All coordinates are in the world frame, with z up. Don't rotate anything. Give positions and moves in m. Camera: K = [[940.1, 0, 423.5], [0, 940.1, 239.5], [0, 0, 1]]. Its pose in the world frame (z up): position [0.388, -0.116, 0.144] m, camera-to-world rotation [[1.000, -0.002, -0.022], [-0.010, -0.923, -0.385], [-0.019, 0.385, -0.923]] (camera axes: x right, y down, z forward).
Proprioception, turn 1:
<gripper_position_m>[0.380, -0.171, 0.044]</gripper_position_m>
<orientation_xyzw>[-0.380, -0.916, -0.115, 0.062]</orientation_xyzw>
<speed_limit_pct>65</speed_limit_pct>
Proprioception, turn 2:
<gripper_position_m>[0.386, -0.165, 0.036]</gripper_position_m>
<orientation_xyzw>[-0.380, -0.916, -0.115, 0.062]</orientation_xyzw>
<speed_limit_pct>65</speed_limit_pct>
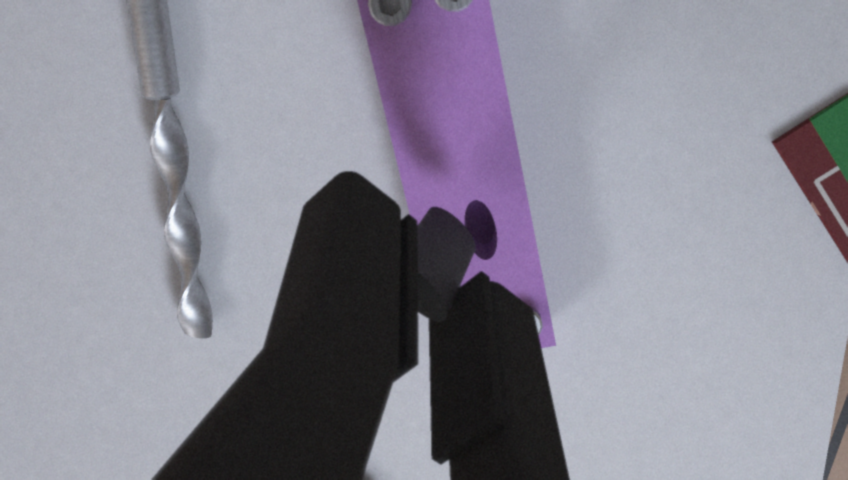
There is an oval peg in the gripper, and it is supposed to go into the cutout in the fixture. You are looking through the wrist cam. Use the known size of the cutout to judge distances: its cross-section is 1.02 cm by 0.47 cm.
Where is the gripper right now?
[0.386, -0.165, 0.036]
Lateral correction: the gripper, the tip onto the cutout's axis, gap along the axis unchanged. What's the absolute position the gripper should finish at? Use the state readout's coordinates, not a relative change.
[0.391, -0.168, 0.036]
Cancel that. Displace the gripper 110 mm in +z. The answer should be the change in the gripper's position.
[0.000, 0.000, 0.110]
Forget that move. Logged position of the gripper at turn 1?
[0.380, -0.171, 0.044]
